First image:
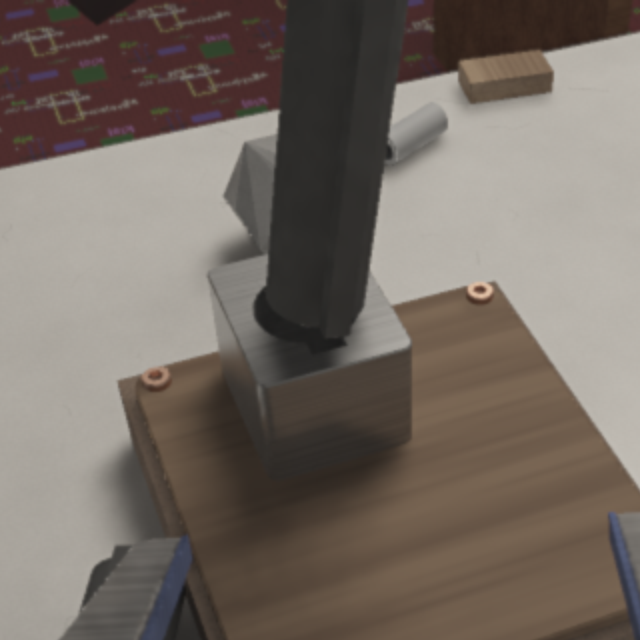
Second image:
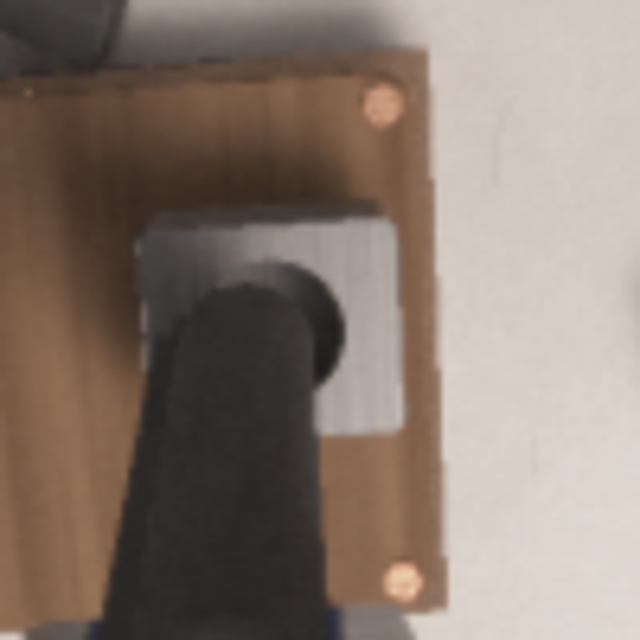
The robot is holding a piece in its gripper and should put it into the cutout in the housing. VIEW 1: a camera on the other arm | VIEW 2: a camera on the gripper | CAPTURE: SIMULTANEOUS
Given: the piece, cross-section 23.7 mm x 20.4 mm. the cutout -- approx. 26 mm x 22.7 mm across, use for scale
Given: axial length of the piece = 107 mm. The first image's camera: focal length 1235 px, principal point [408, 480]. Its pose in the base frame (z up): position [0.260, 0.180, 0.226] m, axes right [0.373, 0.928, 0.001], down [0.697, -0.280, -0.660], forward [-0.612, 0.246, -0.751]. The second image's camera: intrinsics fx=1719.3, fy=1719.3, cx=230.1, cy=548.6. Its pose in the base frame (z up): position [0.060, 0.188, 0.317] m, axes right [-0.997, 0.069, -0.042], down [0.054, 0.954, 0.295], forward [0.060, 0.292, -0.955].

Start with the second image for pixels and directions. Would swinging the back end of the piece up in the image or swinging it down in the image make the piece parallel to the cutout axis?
Up
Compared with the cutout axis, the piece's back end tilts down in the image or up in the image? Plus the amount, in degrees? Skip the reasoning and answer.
8.8° down
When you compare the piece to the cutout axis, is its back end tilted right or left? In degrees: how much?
1.0° right
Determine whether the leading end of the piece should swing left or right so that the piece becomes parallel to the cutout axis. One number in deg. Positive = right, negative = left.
+1.0
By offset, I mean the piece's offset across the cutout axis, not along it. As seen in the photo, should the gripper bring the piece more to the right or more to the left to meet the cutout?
It should bring it more to the right.
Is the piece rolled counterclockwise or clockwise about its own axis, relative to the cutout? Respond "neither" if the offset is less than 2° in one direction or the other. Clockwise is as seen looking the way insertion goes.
neither
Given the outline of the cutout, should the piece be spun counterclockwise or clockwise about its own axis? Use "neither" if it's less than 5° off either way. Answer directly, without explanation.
neither
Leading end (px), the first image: [315, 300]
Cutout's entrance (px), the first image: [306, 306]
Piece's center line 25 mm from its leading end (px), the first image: [326, 195]
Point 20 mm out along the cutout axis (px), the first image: [300, 228]
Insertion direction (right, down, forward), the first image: [0.00, 0.66, 0.75]
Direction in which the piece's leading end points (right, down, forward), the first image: [-0.14, 0.70, 0.70]
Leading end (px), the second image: [245, 345]
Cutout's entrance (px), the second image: [271, 334]
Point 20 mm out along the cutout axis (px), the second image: [269, 358]
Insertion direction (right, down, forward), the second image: [0.04, -0.30, 0.95]
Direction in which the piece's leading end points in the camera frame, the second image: [0.02, -0.44, 0.90]
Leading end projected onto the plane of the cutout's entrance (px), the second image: [246, 340]
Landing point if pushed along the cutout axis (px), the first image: [316, 316]
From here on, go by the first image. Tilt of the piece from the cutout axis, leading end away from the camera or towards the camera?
Towards
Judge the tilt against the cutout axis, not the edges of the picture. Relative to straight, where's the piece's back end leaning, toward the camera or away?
It's leaning away from the camera.
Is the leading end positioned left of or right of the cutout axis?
Right
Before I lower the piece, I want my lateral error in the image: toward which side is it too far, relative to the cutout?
The right.
